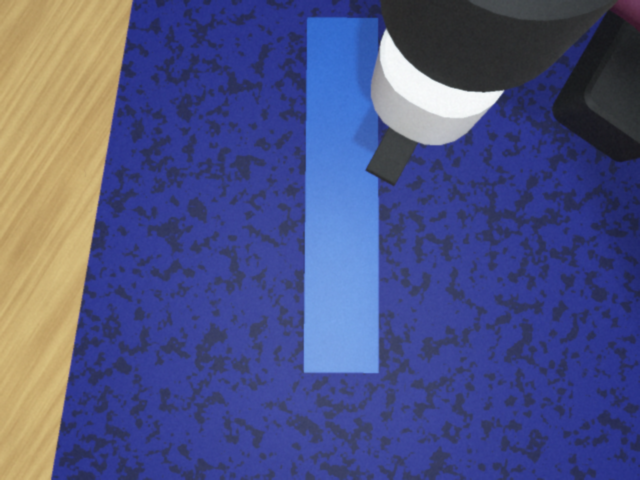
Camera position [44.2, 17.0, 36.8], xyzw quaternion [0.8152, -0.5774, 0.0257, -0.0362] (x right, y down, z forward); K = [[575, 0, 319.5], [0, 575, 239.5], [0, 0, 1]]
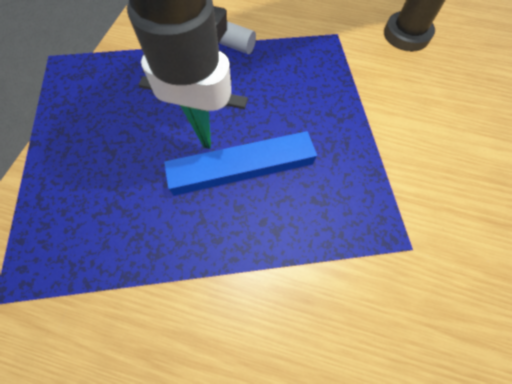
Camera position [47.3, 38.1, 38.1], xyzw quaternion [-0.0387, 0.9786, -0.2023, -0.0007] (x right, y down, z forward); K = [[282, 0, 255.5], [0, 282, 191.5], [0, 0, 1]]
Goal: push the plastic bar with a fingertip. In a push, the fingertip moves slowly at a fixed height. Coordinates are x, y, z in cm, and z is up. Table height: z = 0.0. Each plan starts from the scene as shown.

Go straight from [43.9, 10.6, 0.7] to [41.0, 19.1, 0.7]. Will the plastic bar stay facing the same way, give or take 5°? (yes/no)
no

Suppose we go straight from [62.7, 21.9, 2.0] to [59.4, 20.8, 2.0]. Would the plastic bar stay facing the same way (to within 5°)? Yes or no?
Yes

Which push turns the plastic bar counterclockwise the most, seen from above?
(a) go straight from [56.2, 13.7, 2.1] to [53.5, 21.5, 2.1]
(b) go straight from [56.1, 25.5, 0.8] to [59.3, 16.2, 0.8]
(a)

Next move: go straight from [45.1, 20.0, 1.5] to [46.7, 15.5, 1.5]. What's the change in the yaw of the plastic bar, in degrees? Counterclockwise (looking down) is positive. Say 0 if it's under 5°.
18

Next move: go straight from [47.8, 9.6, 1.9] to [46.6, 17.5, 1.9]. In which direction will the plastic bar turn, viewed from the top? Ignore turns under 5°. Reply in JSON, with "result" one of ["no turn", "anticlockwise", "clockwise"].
{"result": "clockwise"}

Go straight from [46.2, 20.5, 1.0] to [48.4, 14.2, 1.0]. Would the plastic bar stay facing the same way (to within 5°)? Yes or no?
No

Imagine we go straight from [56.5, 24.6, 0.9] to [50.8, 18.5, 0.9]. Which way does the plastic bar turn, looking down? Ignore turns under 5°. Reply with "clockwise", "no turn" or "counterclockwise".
clockwise

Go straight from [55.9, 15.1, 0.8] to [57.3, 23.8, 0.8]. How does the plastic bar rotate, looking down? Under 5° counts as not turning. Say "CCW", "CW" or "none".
CCW

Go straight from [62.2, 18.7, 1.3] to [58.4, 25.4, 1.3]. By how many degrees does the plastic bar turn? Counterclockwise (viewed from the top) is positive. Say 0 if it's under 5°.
24

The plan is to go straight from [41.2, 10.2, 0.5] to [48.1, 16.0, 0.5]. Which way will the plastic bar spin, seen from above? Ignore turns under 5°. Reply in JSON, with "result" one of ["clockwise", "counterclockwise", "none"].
{"result": "clockwise"}

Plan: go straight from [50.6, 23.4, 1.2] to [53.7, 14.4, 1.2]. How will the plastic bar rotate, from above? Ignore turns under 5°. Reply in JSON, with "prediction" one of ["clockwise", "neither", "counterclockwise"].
{"prediction": "clockwise"}
